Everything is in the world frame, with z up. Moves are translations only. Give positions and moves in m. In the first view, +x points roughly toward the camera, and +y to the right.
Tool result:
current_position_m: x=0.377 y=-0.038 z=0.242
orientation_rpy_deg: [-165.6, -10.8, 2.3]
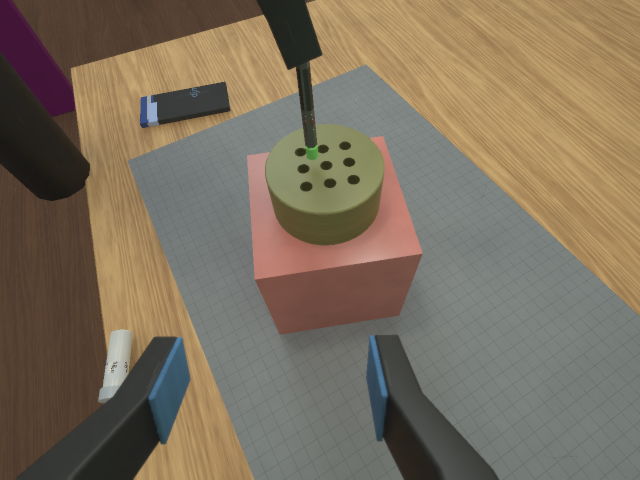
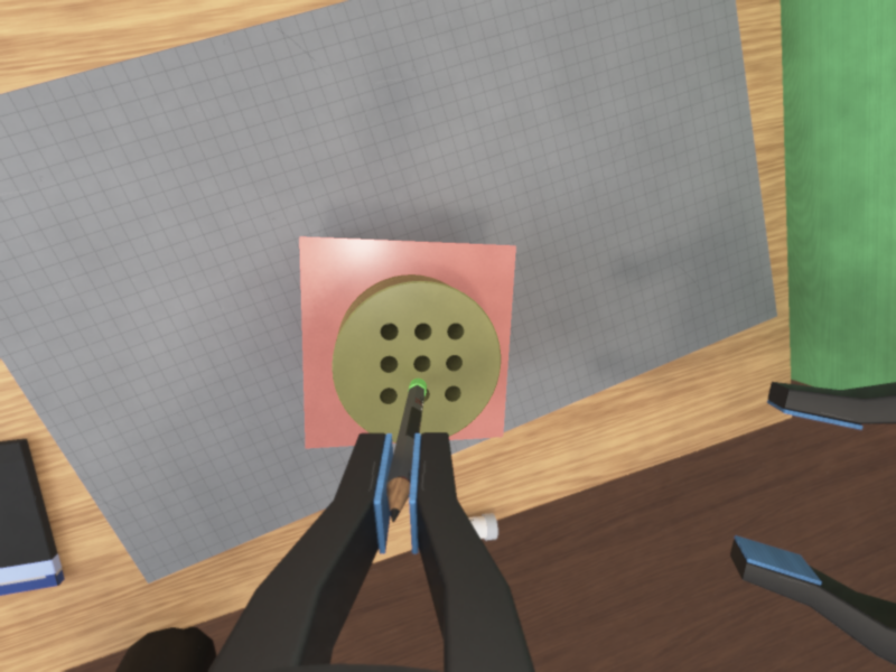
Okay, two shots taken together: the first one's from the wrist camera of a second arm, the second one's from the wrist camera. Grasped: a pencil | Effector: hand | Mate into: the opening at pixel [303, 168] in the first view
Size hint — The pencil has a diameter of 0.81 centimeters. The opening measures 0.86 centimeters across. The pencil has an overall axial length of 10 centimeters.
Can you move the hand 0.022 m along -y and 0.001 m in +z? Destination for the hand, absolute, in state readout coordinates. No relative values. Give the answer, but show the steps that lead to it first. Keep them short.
Now at x=0.377 y=-0.038 z=0.242
Move by x=0.000 y=-0.022 z=0.001
x: 0.377 + 0.000 = 0.377
y: -0.038 - 0.022 = -0.060
z: 0.242 + 0.001 = 0.243
Answer: x=0.377 y=-0.060 z=0.243

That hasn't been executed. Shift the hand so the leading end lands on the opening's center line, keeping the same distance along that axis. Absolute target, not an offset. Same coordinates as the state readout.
x=0.380 y=-0.045 z=0.242
